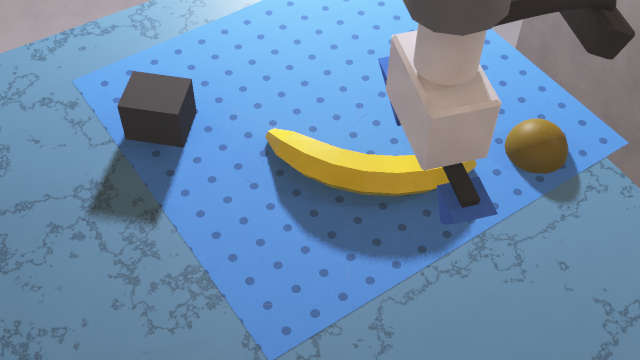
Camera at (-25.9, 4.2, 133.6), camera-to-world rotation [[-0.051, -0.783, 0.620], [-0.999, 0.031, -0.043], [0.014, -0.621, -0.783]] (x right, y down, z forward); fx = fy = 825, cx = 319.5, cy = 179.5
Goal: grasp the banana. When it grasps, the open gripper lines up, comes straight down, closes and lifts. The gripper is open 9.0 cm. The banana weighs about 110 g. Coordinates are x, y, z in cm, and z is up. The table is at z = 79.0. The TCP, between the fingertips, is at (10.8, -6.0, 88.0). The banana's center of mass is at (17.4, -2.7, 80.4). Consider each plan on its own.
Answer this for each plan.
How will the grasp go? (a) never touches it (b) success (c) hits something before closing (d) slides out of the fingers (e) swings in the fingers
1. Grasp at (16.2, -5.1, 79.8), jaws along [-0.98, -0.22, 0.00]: b
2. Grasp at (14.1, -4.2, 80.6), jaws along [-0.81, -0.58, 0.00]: c
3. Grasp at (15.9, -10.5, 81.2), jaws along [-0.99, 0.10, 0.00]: d
